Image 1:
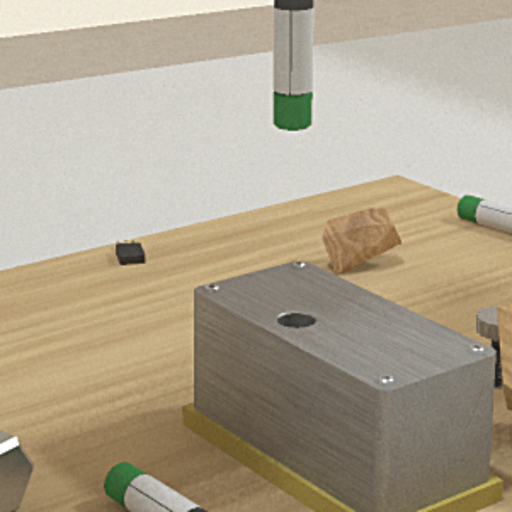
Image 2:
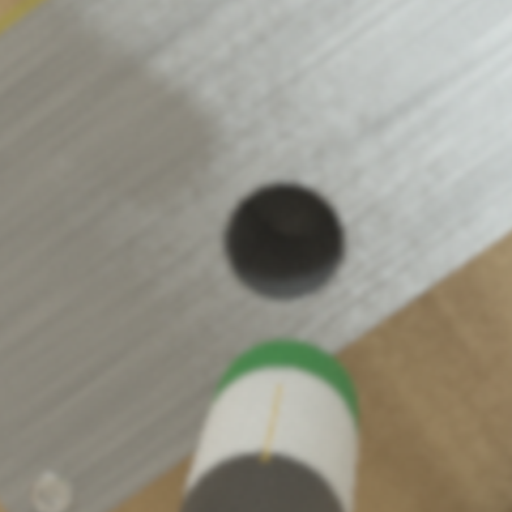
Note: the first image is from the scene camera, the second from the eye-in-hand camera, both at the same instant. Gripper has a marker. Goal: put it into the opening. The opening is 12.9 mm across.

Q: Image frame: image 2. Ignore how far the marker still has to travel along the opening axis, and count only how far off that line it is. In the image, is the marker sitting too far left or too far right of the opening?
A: Right

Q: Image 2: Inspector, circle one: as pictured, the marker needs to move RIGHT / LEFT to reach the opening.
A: Left

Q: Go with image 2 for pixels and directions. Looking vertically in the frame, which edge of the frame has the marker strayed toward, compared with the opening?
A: The bottom edge

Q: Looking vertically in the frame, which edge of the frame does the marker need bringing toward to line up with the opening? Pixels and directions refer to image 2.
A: The top edge
